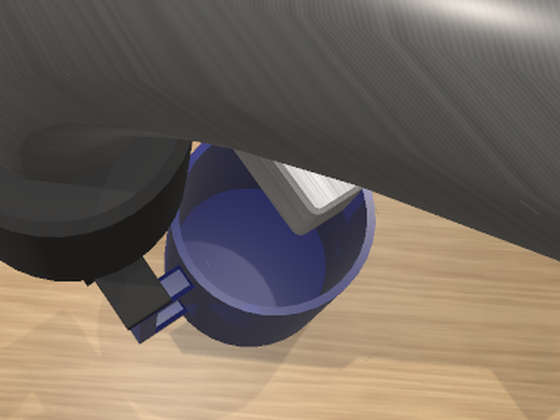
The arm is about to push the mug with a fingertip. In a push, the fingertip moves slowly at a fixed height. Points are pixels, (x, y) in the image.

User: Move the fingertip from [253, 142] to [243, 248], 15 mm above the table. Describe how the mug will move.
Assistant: It slides along with almost no turn.
